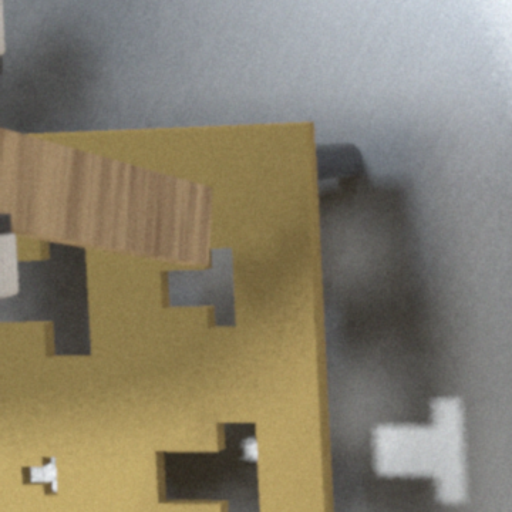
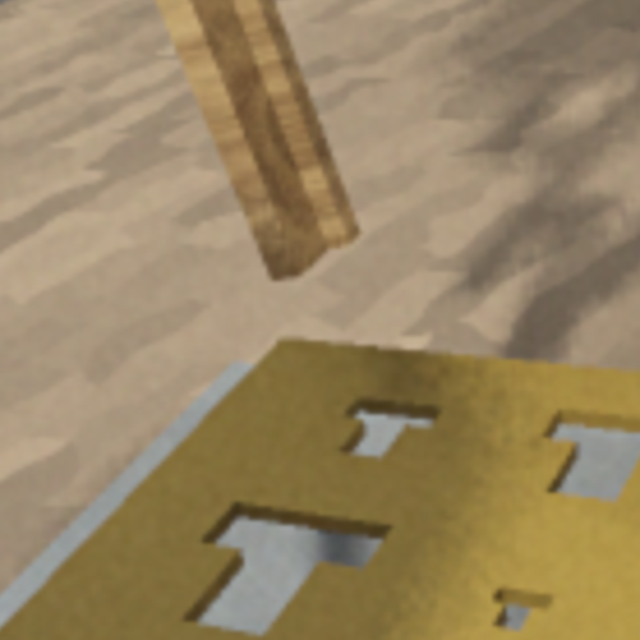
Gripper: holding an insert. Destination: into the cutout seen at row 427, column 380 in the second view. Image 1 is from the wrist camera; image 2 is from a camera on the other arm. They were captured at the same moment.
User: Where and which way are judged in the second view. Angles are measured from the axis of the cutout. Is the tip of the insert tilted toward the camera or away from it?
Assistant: toward
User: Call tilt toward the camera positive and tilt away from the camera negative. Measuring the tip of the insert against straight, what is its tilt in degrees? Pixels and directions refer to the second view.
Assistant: +6°
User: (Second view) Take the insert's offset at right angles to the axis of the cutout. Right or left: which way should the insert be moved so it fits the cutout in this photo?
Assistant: right
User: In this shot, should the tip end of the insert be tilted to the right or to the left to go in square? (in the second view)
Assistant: It should be tilted to the left.
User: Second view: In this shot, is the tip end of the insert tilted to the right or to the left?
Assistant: It's tilted to the right.
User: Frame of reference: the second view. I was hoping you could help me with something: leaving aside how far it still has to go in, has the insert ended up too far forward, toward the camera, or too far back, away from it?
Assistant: back
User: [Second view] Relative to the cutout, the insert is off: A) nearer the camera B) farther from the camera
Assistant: B
